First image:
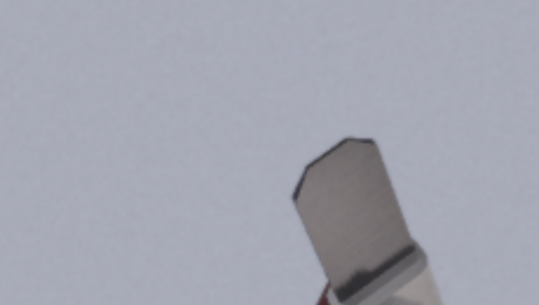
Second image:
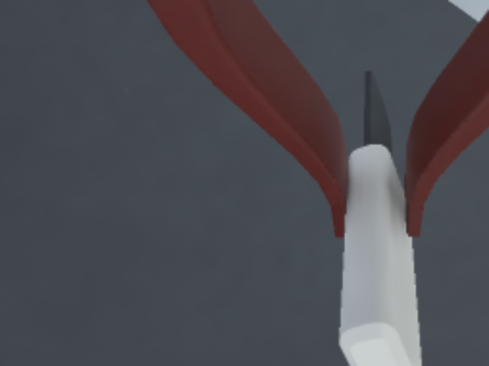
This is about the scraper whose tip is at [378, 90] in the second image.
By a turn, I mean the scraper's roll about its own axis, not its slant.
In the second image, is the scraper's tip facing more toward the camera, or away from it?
Away
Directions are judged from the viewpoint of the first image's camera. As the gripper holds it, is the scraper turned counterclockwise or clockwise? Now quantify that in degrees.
Clockwise, 18 degrees
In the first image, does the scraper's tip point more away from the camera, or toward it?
Toward
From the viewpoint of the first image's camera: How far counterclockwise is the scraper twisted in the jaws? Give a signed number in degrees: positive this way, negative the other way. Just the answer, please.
-18
